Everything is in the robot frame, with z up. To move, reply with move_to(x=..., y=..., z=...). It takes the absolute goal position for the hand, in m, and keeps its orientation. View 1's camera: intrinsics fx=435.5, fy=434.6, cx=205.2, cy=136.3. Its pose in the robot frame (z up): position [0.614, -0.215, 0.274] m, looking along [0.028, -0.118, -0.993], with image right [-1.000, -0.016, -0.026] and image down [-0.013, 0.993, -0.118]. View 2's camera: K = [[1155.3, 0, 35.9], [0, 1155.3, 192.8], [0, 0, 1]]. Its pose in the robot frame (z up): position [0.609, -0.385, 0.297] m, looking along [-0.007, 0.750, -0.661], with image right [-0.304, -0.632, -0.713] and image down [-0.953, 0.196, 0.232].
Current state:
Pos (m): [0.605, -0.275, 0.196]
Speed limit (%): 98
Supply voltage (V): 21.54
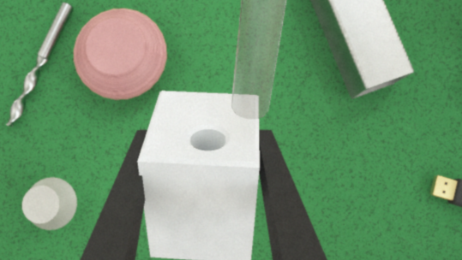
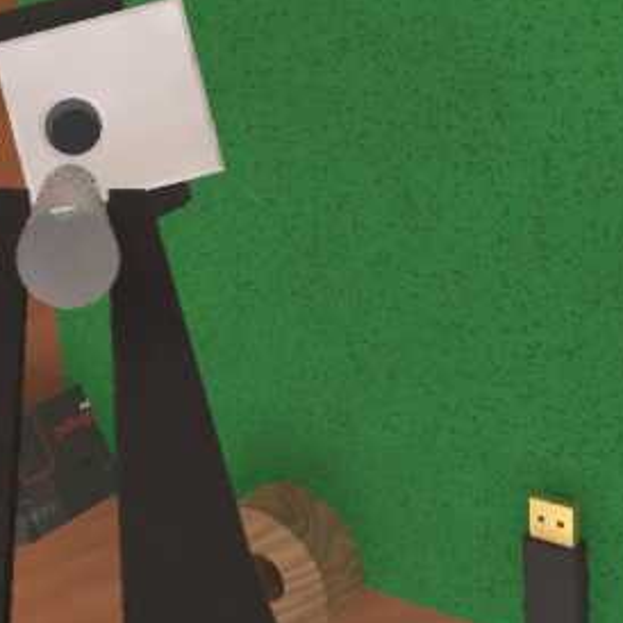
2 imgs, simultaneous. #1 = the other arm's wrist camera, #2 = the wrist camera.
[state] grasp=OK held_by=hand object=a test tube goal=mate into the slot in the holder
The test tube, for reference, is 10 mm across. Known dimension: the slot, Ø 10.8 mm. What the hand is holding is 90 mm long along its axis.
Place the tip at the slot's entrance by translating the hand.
move_to(x=0.616, y=-0.269, z=0.184)
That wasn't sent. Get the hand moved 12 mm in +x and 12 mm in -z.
move_to(x=0.617, y=-0.275, z=0.184)
